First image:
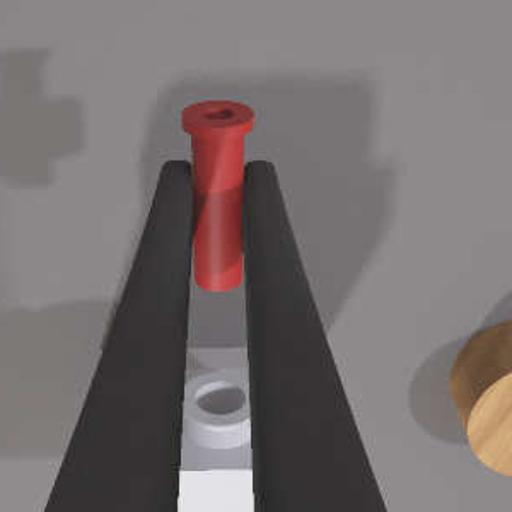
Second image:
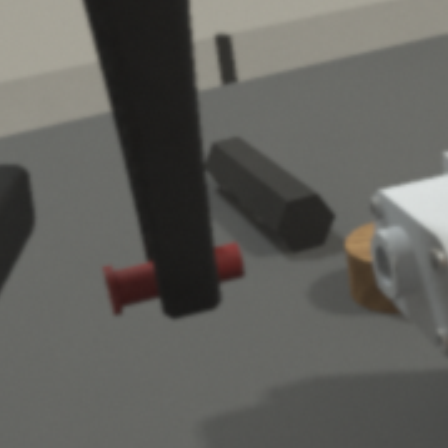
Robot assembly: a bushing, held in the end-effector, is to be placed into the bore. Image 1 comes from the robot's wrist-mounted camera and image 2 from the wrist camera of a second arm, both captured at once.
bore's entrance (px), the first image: [220, 397]
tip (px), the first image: [218, 278]
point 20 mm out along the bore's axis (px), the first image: [220, 318]
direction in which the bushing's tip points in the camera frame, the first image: [0.01, 0.88, 0.48]
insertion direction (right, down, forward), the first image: [0.00, 0.88, 0.48]
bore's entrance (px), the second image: [383, 265]
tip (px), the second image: [239, 260]
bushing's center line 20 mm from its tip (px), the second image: [157, 279]
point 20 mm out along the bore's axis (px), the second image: [309, 284]
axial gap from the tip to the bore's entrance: 37 mm
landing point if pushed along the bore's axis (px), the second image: [380, 226]
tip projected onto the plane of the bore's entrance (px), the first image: [218, 435]

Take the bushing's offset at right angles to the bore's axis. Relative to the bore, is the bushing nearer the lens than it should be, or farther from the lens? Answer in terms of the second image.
Nearer

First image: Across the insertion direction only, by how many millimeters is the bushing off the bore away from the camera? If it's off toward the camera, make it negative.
-11 mm

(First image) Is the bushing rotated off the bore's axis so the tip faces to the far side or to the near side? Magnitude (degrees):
0.0 deg
